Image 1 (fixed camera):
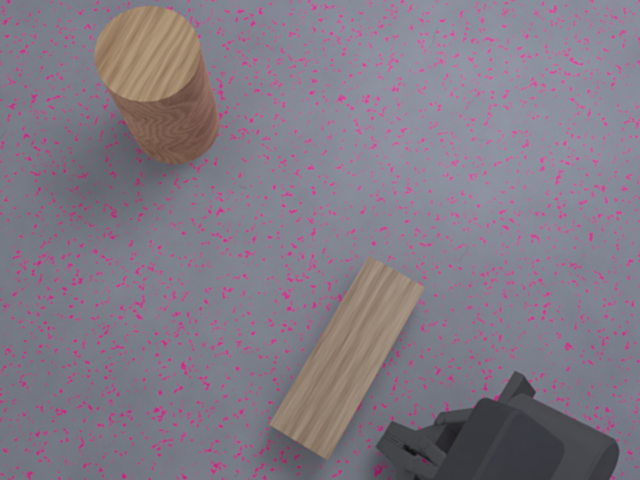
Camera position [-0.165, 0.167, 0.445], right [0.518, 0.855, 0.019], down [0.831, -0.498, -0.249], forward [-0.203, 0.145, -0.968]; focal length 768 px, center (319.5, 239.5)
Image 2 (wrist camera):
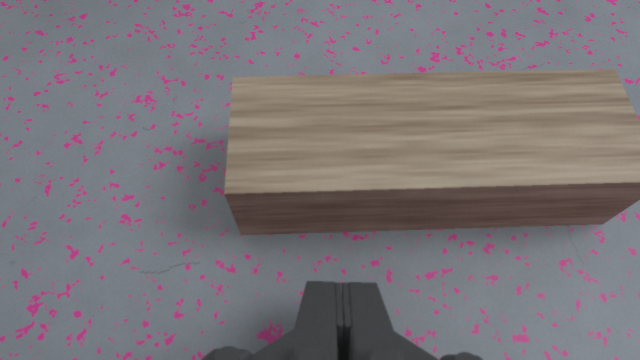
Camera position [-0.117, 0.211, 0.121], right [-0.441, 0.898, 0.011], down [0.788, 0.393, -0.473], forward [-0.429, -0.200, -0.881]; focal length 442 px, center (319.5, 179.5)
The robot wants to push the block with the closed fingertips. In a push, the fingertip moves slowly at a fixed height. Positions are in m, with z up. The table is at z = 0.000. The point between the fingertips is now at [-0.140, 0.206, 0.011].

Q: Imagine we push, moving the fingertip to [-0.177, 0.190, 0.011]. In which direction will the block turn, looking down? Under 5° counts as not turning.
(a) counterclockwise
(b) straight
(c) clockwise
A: c
